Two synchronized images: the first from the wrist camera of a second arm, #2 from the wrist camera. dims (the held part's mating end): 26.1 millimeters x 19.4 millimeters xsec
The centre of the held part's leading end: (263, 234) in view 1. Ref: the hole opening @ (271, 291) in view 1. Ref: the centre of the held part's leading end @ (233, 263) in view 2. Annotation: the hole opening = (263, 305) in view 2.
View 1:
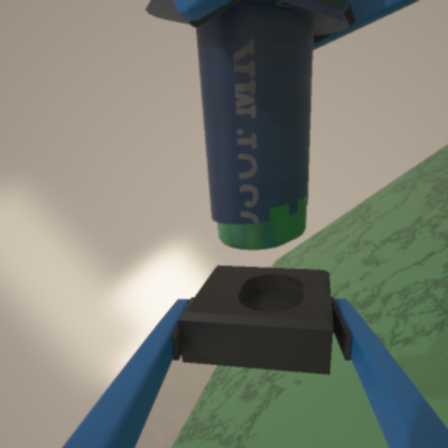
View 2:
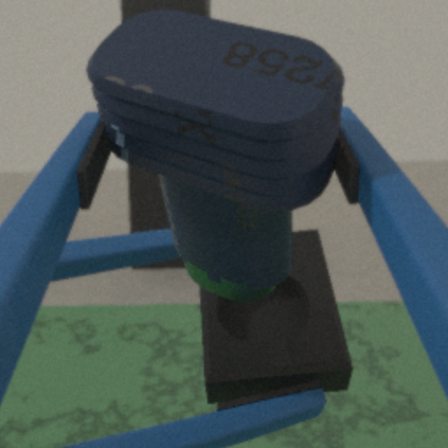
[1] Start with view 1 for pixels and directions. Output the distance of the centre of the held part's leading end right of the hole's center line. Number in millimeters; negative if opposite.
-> -2.4
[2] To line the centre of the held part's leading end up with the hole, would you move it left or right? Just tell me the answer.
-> right
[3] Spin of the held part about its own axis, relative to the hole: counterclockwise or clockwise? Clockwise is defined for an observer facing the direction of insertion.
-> clockwise
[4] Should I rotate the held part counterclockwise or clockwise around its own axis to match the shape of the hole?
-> counterclockwise
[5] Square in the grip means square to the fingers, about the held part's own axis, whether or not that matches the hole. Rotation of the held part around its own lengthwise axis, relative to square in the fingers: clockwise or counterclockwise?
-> clockwise
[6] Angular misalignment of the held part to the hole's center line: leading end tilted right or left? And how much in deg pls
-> 0°
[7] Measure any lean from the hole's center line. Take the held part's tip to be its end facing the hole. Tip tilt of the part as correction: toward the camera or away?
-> As correction, the tip should be tilted 2° toward the camera.
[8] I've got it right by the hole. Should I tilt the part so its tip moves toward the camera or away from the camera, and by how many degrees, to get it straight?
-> Tip toward the camera, 2°
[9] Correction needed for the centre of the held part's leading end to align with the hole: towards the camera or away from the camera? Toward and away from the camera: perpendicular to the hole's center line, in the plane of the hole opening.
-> away
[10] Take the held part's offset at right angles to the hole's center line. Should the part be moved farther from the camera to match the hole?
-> Yes
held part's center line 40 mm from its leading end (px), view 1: (259, 64)
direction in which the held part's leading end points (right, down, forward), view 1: [0.02, 0.91, 0.41]
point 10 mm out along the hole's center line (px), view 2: (263, 287)
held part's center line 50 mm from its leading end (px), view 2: (217, 132)
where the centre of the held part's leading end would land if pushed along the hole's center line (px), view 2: (235, 303)
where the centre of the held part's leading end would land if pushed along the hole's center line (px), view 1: (264, 302)
